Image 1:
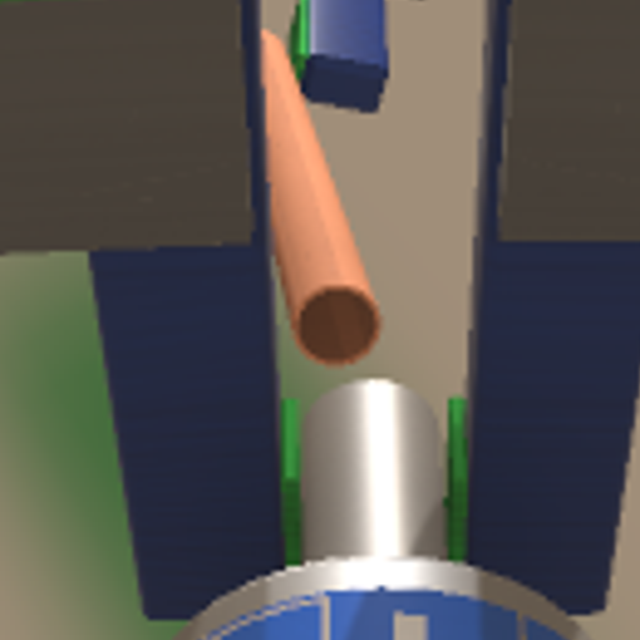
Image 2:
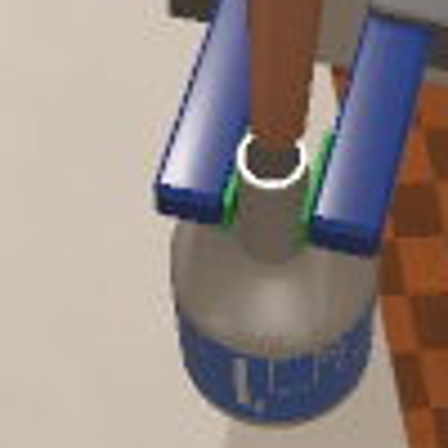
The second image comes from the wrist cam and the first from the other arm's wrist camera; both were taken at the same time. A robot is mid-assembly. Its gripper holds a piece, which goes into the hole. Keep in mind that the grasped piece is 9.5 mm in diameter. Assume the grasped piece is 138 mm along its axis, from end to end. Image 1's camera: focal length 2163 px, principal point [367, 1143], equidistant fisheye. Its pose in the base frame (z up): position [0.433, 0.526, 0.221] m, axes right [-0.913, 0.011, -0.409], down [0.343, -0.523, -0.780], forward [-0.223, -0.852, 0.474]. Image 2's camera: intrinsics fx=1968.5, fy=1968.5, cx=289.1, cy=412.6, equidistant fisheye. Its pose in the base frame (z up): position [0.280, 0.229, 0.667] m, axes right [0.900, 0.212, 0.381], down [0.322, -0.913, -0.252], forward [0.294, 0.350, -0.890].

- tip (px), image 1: [336, 325]
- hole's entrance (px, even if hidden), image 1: [370, 430]
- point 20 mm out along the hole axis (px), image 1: [366, 308]
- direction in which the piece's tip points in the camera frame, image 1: [0.11, 0.65, -0.75]
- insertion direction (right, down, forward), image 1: [0.02, 0.85, -0.52]
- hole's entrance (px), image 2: [272, 157]
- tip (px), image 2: [277, 121]
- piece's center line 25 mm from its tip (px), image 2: [279, 89]
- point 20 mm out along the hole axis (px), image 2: [270, 100]
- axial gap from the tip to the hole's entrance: 27.8 mm
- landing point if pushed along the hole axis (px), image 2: [278, 199]
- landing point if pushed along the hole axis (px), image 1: [338, 493]
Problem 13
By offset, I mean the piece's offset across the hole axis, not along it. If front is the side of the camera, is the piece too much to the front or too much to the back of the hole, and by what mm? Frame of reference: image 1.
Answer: Too much to the back, 7.9 mm.
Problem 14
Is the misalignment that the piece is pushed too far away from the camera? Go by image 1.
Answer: Yes
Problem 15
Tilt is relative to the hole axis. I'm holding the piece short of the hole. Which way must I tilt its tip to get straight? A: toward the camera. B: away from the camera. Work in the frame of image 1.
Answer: B
